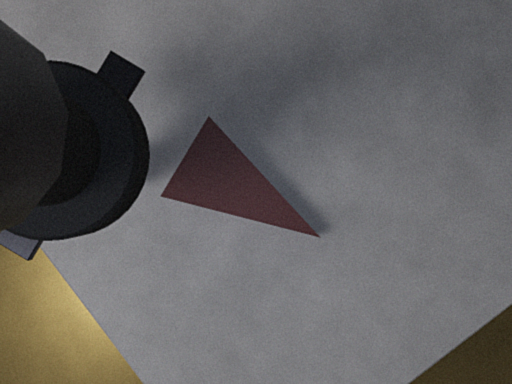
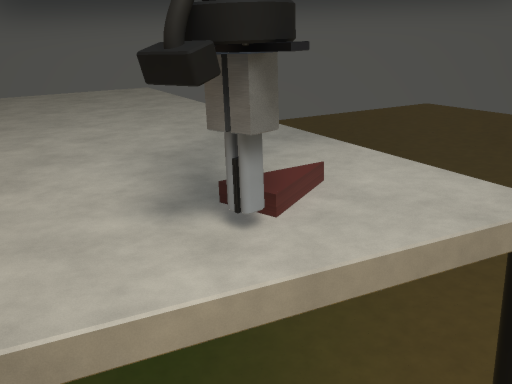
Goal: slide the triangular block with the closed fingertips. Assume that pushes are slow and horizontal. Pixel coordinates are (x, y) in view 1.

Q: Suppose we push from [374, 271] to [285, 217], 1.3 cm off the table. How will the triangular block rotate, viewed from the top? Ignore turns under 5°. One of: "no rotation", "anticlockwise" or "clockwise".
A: no rotation
